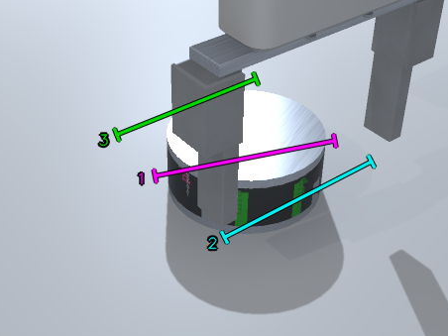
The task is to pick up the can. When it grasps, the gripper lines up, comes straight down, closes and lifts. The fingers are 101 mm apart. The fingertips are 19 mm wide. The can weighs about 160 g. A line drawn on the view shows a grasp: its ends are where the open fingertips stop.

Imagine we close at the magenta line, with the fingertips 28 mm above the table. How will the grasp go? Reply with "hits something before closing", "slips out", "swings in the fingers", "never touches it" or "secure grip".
secure grip
